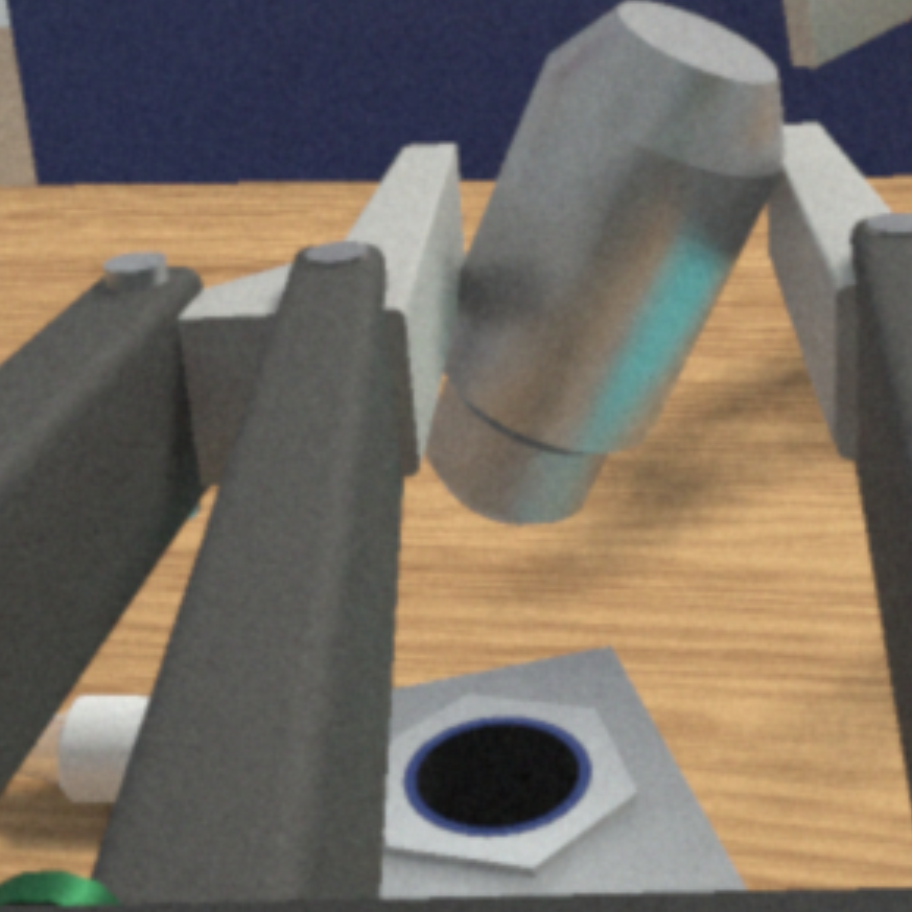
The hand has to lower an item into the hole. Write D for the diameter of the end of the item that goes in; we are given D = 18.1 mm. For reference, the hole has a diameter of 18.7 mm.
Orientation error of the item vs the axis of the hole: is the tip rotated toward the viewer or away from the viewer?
away
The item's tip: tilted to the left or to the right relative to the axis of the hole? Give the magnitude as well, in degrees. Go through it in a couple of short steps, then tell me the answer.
Tip at [495, 484]
50 mm back along its center line: [690, 57]
If it were straight, that would be at [457, 4]
The difference has a component of 222.5 px to the right
At about 10.86 px/mm, that's 222.5 / 10.86 = 20.5 mm
Its back end leans asin(20.5 / 50) = 24° that way, so its tip points to the left
Answer: left, 24°
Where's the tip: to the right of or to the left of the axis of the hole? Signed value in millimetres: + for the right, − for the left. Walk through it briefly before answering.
Tip at [495, 484], hole at [497, 773]
Gap along the axis ≈ 37.3 mm
Pushed straight in, it lands at [520, 787]
Its miss has a component of 21.5 px to the right
Scale that way ≈ 8.97 px/mm
Offset = 21.5 / 8.97 = 2.4 mm
Answer: 2.4
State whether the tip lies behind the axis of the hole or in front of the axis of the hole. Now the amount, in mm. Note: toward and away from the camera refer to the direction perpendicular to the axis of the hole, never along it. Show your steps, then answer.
Tip at [495, 484], hole at [497, 773]
Gap along the axis ≈ 37.3 mm
Pushed straight in, it lands at [520, 787]
Its miss has a component of 16.1 px toward the viewer
Scale that way ≈ 5.73 px/mm
Offset = 16.1 / 5.73 = 2.8 mm
Answer: in front, 2.8 mm
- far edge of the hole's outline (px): [493, 723]
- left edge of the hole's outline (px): [414, 781]
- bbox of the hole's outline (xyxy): [414, 723, 580, 829]
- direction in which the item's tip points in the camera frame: [-0.35, 0.84, 0.42]
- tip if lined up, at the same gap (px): [472, 474]
